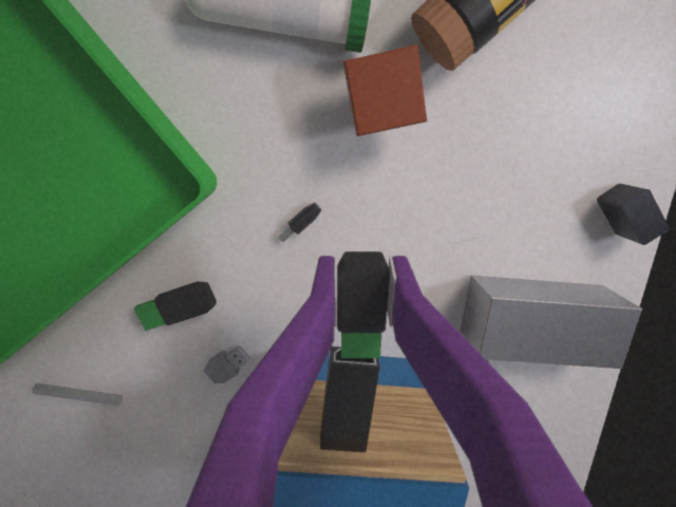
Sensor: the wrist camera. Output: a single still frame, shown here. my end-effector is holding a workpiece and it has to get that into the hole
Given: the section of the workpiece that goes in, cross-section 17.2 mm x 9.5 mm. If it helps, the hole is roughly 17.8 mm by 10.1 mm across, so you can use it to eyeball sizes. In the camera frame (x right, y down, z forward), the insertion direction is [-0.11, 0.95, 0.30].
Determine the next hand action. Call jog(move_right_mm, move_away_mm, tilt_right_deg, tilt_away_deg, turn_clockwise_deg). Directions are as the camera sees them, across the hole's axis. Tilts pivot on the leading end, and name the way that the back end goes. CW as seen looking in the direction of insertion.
jog(-2.2, 4.1, 5, 14, -1)
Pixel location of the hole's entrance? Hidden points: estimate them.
(354, 356)
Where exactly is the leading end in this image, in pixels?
(360, 350)
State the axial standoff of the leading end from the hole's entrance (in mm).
5.7 mm
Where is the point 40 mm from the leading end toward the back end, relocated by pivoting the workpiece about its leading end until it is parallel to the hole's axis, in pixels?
(372, 266)
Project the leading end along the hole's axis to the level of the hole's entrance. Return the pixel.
(358, 361)
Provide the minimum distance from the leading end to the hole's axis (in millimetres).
4.7 mm
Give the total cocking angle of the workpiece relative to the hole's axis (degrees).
14°
